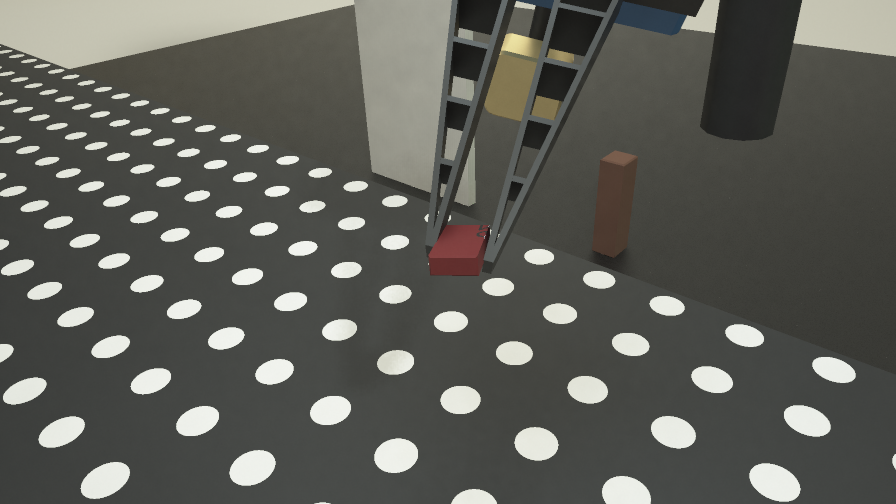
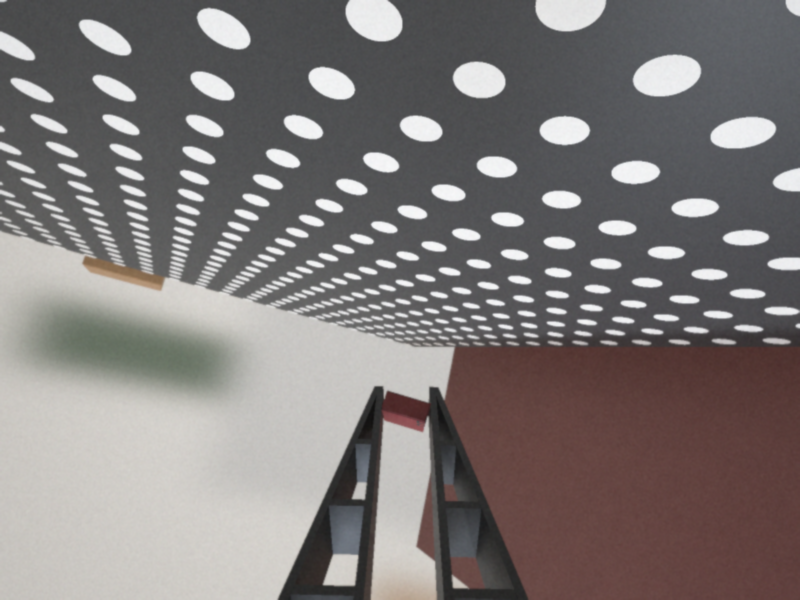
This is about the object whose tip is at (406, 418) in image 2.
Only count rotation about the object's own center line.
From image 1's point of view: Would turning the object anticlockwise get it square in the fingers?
no

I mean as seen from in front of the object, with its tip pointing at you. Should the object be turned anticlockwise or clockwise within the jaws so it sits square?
clockwise

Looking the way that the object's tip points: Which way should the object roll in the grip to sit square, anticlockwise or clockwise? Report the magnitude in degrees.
16° anticlockwise

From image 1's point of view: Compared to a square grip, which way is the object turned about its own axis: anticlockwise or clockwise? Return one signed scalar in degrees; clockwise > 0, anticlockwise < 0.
-16

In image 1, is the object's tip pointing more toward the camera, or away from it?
toward
